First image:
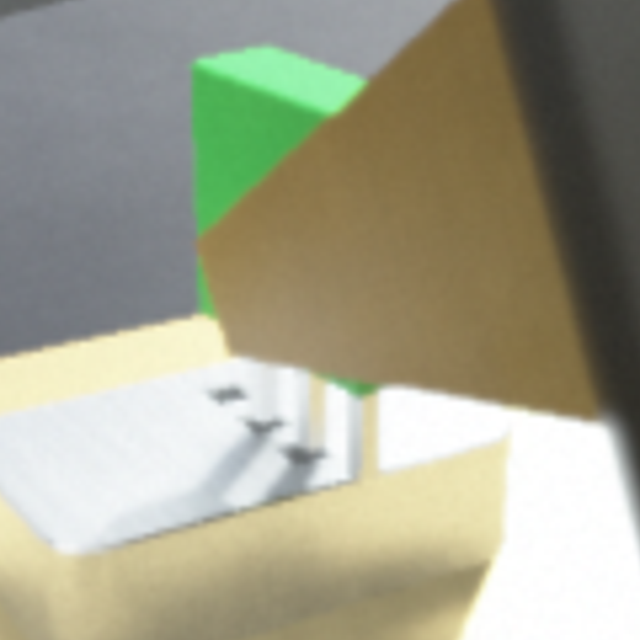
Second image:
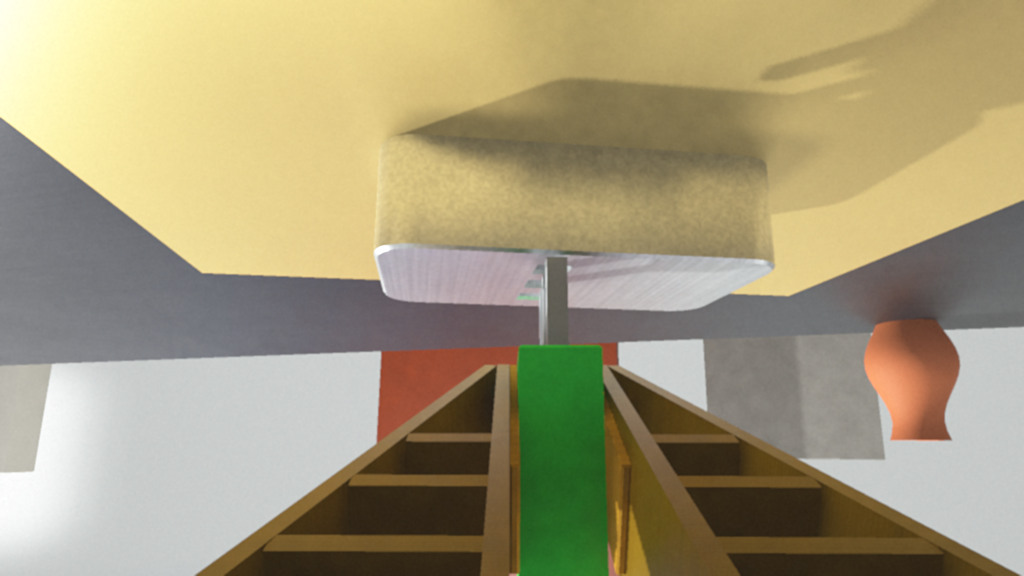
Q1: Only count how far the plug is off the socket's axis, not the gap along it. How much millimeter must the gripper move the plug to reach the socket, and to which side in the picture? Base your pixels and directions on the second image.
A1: 1.4 mm to the left
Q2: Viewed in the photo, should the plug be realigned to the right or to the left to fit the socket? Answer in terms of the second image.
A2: Left
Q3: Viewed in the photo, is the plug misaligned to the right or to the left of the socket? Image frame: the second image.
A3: Right
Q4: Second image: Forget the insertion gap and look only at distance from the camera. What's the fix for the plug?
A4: Move it away from the camera.
